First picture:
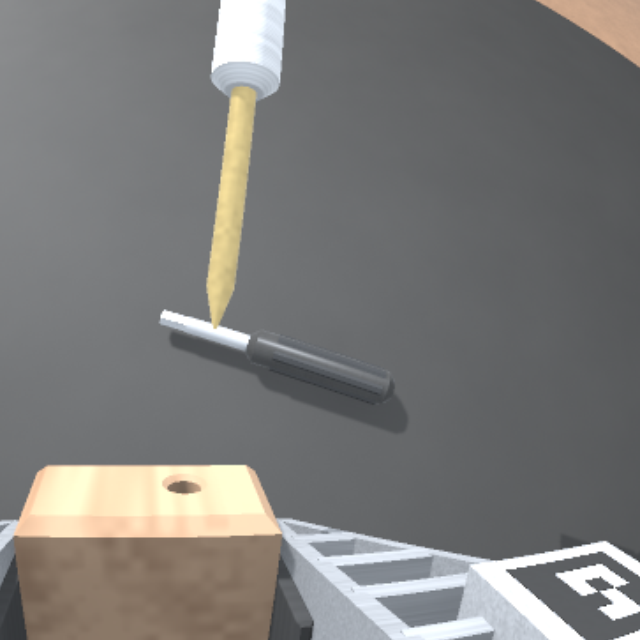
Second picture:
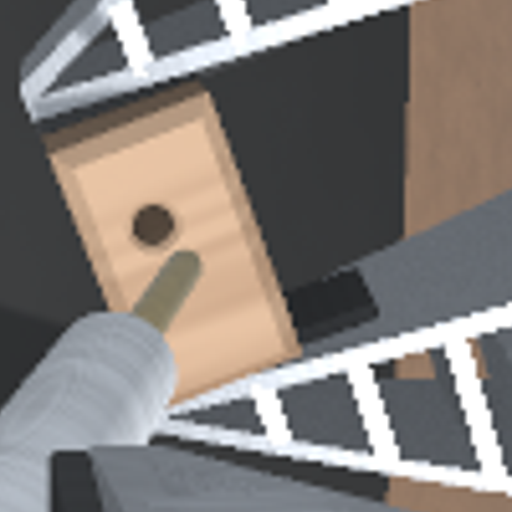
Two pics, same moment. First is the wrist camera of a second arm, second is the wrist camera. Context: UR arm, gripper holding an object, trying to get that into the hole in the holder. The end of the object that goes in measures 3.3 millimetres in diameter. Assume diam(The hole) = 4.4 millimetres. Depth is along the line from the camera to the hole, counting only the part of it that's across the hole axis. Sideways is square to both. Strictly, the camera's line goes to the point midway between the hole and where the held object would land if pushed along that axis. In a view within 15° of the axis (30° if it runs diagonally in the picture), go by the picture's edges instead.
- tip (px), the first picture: (214, 328)
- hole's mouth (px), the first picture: (184, 483)
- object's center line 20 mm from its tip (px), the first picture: (235, 170)
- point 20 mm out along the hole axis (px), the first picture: (187, 330)
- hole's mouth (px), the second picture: (154, 226)
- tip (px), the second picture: (193, 253)
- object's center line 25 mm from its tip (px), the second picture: (138, 335)
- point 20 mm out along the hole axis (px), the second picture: (186, 287)
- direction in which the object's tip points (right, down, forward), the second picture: [0.31, -0.14, 0.94]
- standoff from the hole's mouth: 20.5 mm
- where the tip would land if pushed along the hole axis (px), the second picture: (159, 195)
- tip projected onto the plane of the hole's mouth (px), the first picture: (208, 488)
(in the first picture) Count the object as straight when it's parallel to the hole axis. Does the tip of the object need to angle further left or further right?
Further right
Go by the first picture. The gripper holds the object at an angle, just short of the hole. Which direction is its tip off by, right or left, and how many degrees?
Left, 7 degrees
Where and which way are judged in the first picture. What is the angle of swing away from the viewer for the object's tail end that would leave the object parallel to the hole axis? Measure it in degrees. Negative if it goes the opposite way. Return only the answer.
-19
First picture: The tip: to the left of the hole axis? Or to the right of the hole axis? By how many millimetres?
3.2 mm right
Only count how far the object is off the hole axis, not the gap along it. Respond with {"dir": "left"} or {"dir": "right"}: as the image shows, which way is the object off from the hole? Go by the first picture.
{"dir": "right"}
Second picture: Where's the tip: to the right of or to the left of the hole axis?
right
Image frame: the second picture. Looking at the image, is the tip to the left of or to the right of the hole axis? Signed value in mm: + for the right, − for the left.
2.1
